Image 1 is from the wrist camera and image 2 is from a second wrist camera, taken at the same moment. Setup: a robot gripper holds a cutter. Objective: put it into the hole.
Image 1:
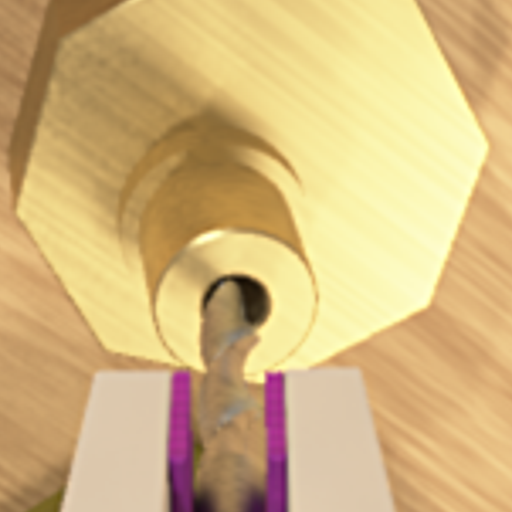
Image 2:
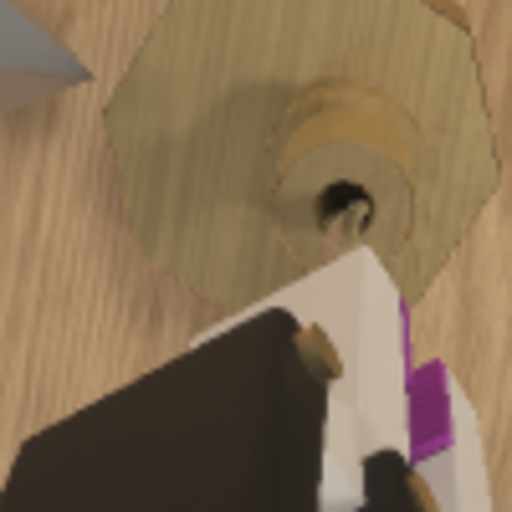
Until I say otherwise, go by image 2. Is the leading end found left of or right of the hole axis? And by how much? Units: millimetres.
right, 0.3 mm
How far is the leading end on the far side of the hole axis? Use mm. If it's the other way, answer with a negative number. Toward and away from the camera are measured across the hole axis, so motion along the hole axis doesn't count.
0.6
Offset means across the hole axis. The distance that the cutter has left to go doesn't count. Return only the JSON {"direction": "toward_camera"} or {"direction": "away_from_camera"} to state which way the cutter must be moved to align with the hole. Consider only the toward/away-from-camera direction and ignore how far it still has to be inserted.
{"direction": "toward_camera"}
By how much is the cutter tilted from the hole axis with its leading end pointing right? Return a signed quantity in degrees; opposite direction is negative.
-2
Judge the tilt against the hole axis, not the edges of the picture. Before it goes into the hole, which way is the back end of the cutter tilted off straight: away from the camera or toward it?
The back end is tilted 7° away from the camera.
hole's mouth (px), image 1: [235, 306]
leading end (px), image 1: [230, 307]
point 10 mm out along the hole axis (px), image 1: [248, 351]
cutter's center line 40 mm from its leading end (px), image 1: [230, 494]
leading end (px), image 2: [346, 215]
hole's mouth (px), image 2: [344, 210]
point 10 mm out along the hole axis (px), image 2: [343, 234]
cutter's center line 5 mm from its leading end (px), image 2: [346, 232]
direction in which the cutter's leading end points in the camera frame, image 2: [0.01, -0.47, 0.88]
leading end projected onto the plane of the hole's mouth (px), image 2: [346, 214]
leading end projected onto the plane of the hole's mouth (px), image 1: [229, 306]
